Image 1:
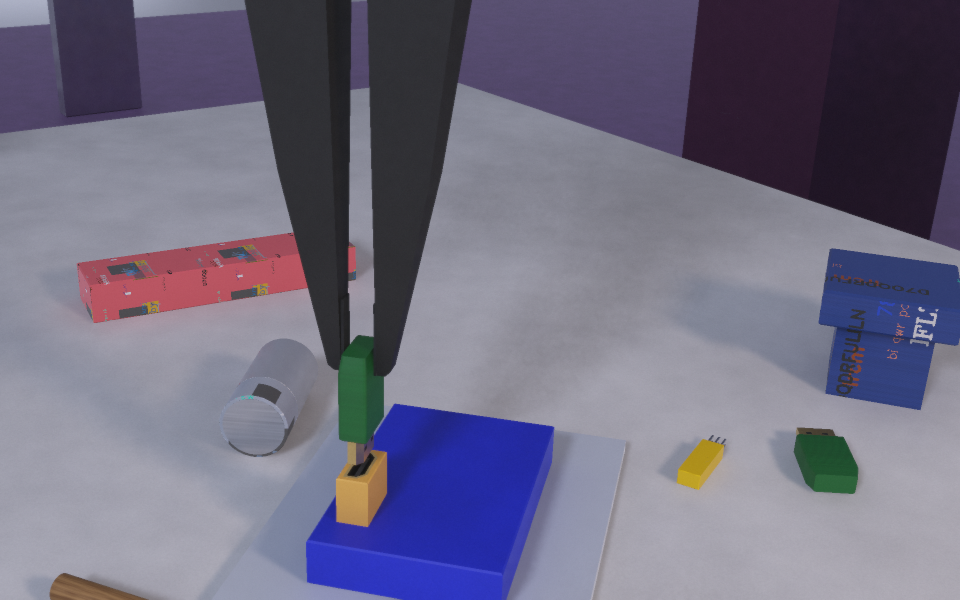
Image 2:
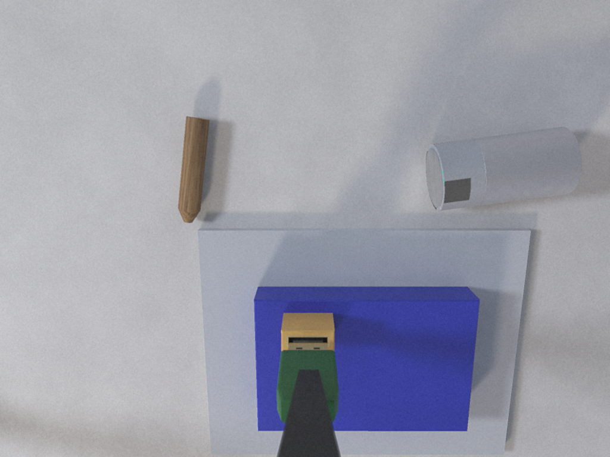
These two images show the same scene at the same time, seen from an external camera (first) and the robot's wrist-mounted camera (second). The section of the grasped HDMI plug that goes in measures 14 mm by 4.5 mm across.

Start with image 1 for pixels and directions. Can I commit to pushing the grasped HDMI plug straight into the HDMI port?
Yes. It's lined up and straight, so guide it straight in.
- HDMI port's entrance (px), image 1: [362, 464]
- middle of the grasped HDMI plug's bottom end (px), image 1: [362, 454]
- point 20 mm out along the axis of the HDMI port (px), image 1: [361, 408]
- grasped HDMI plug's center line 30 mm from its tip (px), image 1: [361, 367]
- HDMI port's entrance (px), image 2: [307, 343]
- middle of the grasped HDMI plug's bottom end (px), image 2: [308, 348]
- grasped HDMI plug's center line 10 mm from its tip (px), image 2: [307, 362]
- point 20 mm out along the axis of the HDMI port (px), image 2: [307, 372]
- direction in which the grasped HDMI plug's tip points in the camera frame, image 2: [0.00, -0.24, 0.97]
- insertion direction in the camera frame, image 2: [0.00, -0.24, 0.97]
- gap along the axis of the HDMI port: 3.8 mm
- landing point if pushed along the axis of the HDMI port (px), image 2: [308, 343]
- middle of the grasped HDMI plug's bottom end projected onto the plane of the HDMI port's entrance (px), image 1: [362, 464]

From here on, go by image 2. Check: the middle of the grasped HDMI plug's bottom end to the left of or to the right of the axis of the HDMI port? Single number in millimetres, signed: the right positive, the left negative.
0.0
